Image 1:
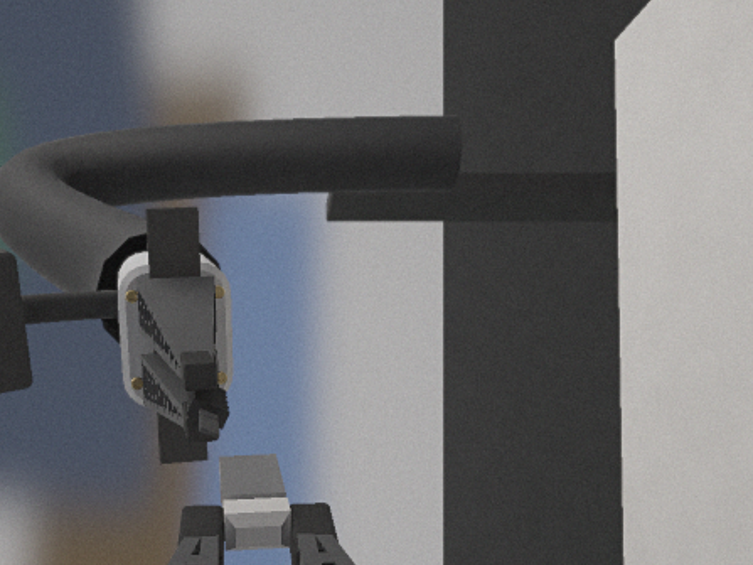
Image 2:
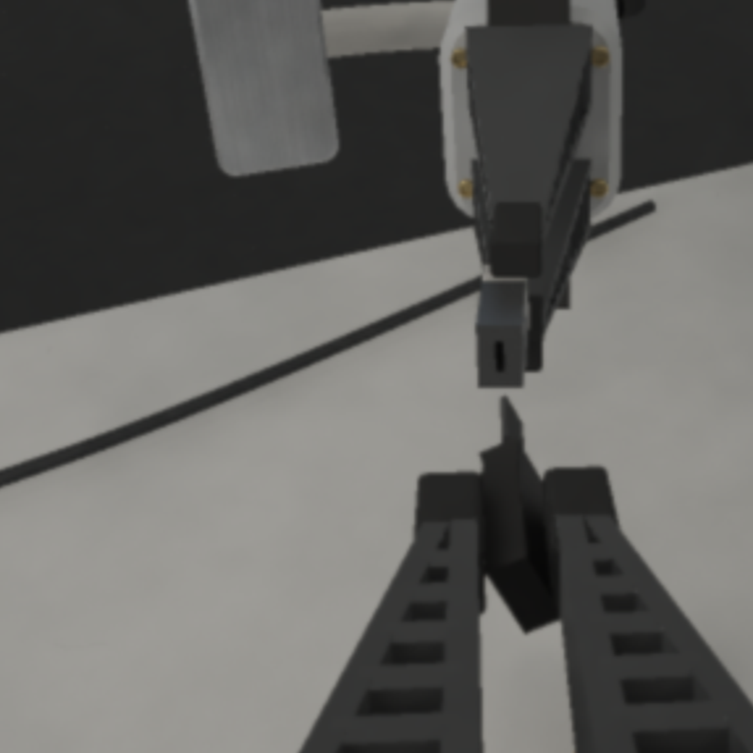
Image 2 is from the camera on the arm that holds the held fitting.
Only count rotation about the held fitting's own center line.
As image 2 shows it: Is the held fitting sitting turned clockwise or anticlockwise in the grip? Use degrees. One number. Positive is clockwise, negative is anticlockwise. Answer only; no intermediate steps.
-25.2
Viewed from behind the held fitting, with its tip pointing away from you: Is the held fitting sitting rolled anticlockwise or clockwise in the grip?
Anticlockwise
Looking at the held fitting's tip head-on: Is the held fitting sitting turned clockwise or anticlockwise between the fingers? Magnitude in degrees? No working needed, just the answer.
Clockwise, 25.2°
